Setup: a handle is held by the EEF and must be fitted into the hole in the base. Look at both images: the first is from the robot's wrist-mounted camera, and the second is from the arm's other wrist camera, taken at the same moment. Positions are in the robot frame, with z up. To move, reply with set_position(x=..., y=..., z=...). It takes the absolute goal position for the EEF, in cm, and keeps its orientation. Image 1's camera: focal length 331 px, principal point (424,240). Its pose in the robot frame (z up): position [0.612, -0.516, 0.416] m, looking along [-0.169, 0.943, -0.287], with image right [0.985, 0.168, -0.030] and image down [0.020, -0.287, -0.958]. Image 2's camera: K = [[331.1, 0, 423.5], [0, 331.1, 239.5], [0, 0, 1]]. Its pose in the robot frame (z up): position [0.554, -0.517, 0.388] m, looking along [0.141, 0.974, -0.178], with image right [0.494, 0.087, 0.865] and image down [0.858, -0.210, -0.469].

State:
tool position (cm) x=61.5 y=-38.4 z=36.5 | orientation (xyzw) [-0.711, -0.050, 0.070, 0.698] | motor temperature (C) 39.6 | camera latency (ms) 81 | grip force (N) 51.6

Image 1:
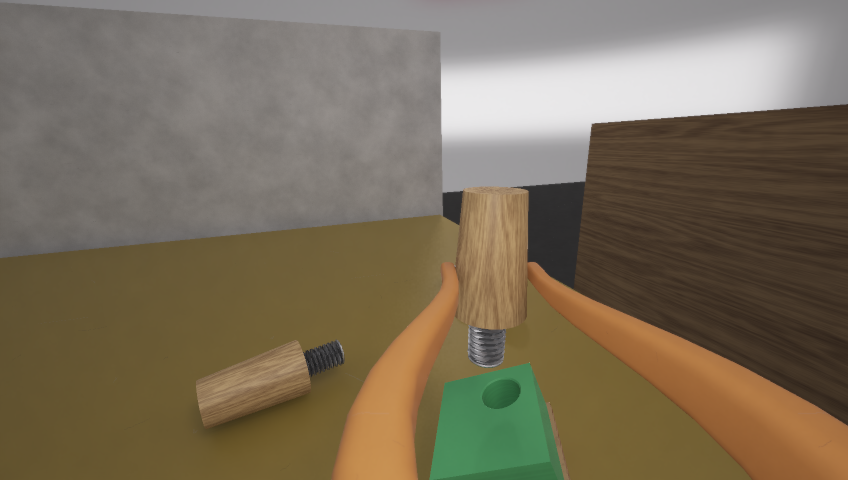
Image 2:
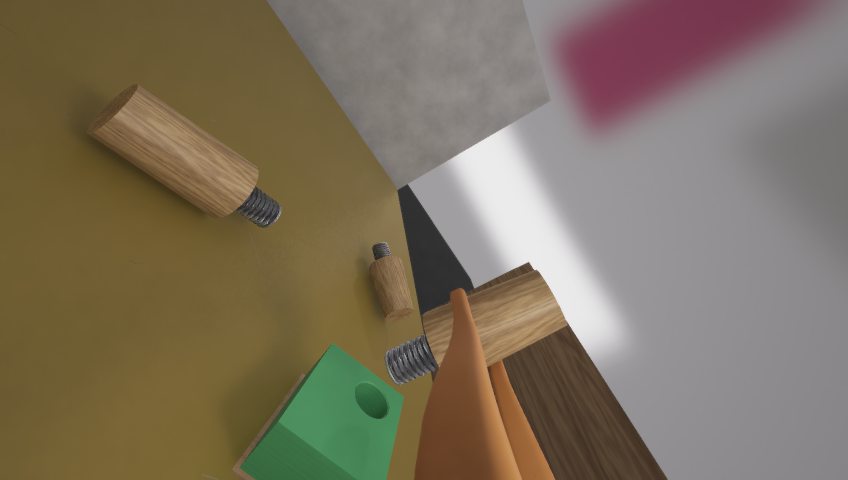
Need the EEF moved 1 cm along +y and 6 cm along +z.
set_position(x=61.5, y=-37.4, z=42.5)

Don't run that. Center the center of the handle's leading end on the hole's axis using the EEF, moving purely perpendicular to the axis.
set_position(x=61.6, y=-38.9, z=36.5)

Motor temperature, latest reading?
39.6 C
